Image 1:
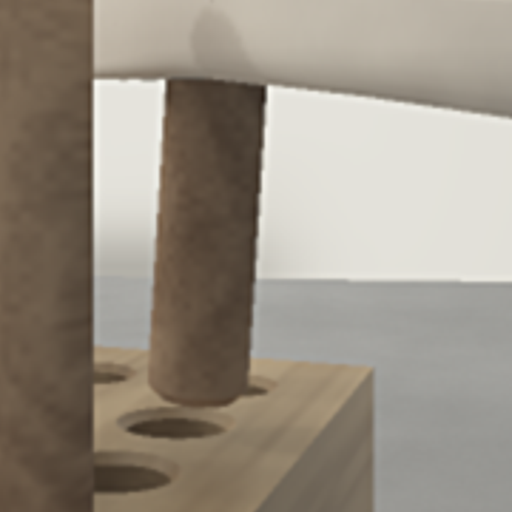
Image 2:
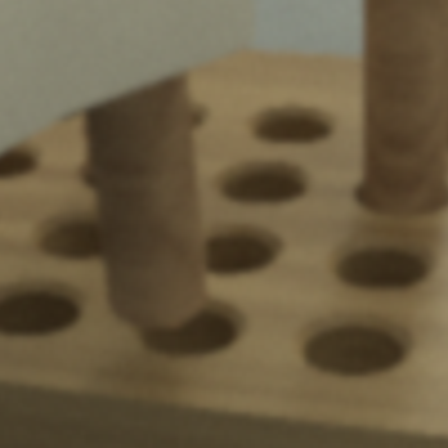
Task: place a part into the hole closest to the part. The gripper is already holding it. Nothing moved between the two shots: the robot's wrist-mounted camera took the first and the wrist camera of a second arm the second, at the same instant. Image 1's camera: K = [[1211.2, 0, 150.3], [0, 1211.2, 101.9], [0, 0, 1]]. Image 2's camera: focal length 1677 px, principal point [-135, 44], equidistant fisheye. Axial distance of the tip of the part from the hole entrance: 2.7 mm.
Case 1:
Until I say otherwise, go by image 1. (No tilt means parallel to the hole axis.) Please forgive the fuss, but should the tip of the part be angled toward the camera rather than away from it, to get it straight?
Yes
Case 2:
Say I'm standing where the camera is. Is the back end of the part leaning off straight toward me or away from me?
Toward
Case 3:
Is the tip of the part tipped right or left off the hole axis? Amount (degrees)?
Left, 3°
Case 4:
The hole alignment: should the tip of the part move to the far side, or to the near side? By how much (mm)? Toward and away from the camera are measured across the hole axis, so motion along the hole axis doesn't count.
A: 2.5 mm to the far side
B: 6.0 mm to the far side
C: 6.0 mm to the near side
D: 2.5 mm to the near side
A
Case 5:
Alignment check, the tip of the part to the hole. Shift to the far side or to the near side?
Far side
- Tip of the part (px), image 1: [197, 396]
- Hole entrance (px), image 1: [176, 422]
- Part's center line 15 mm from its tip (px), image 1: [208, 212]
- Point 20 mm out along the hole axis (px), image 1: [176, 180]
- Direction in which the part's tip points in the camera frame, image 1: [-0.06, 1.00, 0.06]
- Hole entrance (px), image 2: [188, 325]
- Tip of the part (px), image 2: [159, 309]
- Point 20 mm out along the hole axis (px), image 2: [181, 107]
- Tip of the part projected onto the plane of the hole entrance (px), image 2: [159, 337]
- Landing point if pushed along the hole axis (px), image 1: [197, 430]
